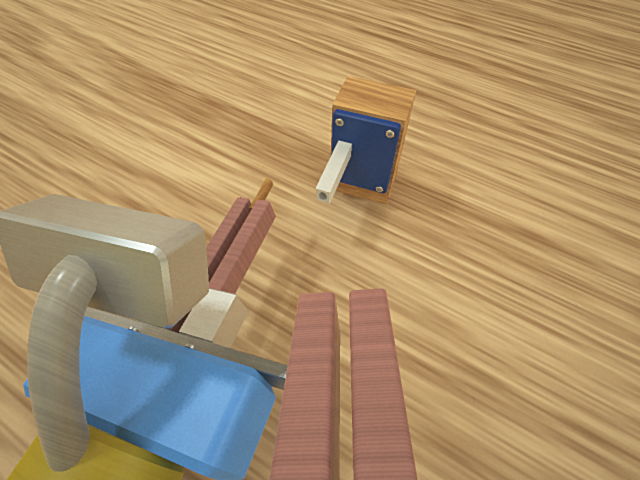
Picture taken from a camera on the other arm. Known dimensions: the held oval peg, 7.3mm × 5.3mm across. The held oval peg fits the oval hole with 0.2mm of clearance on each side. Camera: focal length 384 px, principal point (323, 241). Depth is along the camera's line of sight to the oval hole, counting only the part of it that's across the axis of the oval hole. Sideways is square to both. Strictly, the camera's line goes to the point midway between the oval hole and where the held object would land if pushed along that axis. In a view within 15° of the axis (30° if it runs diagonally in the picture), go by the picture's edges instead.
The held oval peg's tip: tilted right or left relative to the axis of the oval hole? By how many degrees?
Left, 1°

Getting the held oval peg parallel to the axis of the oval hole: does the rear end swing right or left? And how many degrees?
Left, 1°

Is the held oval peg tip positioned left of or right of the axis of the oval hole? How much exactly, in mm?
Left, 34.1 mm

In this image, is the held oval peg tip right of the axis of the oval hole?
No

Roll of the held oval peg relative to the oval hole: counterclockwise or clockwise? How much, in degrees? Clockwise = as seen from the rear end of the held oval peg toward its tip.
Unclear from this view: somewhere between 3° clockwise and 29° counterclockwise. A closer look or another angle would help.

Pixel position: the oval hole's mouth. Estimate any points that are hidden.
(322, 196)

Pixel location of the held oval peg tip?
(269, 182)

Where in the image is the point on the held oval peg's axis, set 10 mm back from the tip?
(263, 193)

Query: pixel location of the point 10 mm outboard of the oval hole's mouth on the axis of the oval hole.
(317, 207)

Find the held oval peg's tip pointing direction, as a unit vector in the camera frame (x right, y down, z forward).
[0.32, -0.79, 0.53]

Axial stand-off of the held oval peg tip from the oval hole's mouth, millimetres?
1.9 mm

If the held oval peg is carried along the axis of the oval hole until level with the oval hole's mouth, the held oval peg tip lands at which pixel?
(270, 180)
